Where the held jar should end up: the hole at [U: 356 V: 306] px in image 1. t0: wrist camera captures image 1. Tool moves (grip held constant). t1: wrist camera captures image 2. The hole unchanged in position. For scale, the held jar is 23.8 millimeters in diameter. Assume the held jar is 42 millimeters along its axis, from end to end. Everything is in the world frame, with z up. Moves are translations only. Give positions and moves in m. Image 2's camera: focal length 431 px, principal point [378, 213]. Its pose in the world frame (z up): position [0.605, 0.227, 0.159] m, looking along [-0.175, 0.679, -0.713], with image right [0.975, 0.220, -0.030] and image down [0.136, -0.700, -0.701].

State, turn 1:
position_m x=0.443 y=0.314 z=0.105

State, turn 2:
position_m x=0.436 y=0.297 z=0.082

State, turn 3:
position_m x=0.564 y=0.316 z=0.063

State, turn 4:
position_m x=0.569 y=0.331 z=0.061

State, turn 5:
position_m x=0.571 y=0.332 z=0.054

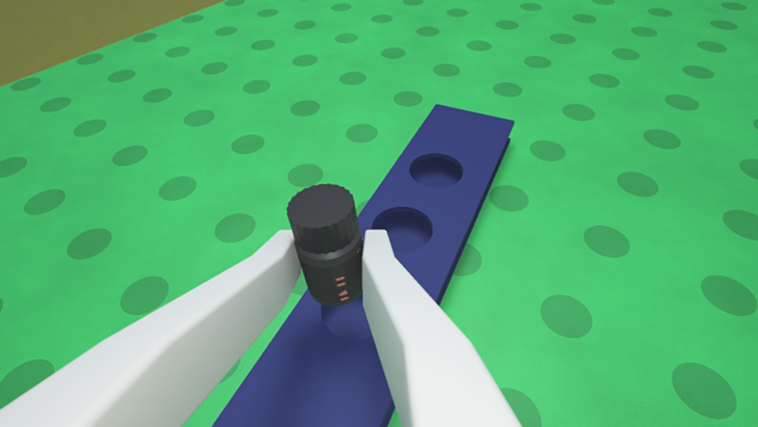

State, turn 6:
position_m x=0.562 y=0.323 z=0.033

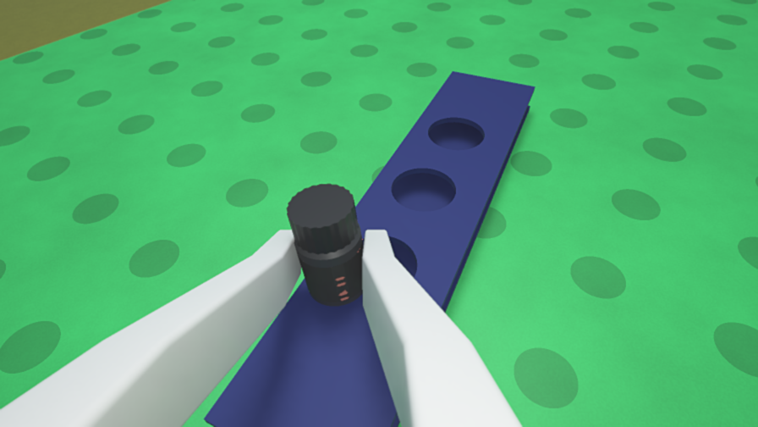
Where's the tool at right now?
x=0.562 y=0.323 z=0.033

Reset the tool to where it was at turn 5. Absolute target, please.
x=0.571 y=0.332 z=0.054
